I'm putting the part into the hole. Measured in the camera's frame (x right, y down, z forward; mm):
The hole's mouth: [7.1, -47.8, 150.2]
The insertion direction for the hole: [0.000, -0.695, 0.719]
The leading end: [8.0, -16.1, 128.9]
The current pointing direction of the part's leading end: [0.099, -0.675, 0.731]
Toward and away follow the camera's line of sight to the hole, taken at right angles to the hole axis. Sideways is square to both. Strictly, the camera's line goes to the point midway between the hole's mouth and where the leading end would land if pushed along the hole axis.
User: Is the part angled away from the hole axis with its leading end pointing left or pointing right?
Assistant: Right
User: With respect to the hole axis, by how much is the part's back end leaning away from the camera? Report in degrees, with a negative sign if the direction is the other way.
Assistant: -2
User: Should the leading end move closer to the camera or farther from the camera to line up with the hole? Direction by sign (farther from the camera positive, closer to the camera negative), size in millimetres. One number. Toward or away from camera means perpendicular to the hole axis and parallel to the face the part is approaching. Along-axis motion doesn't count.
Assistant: -8.0
